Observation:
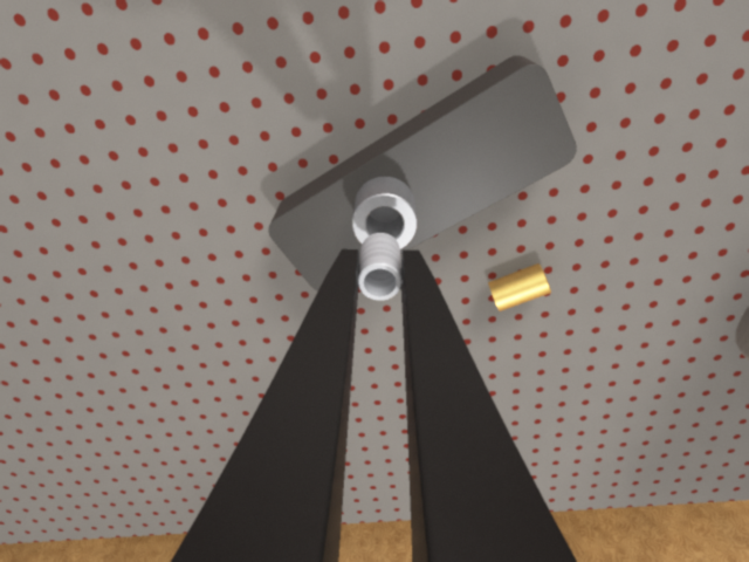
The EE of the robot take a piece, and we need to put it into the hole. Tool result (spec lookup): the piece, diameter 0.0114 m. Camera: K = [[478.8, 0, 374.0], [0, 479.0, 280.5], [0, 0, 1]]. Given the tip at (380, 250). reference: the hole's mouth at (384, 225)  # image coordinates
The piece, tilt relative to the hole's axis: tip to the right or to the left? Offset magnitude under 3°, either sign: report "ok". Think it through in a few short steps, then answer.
Tip at (380, 250)
10 mm back along its center line: (380, 267)
If it were straight, that would be at (380, 268)
The difference has a component of 0.0 px to the right
At about 3.65 px/mm, that's 0.0 / 3.65 = 0.0 mm
Its back end leans asin(0.0 / 10) = 0° that way
Final answer: ok
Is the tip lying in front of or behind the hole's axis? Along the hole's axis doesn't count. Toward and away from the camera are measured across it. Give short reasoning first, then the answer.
Tip at (380, 250), hole at (384, 225)
Gap along the axis ≈ 11.5 mm
Pushed straight in, it lands at (380, 232)
Its miss has a component of 7.8 px away from the viewer
Scale that way ≈ 2.91 px/mm
Offset = 7.8 / 2.91 = 2.7 mm
Final answer: behind
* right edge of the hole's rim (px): (403, 225)
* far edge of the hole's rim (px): (384, 241)
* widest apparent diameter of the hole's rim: 38 px
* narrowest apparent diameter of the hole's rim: 34 px
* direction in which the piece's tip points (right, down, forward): [0.02, -0.53, 0.85]
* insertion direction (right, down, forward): [0.02, -0.53, 0.85]
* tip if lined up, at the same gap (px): (384, 242)
